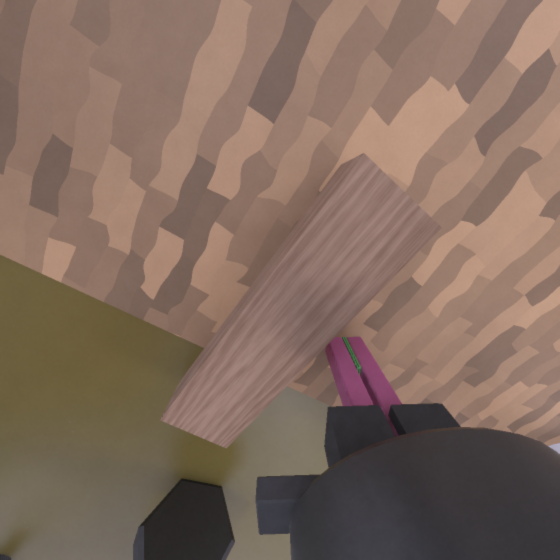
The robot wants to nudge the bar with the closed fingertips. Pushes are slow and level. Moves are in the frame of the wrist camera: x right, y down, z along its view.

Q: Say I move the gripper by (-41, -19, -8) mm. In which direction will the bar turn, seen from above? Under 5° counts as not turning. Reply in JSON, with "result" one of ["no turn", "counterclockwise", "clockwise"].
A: {"result": "no turn"}

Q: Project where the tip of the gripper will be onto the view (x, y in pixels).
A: (275, 316)

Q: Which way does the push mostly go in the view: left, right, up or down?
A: left

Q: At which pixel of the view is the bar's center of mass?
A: (276, 324)

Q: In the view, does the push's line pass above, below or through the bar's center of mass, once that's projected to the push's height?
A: Through it
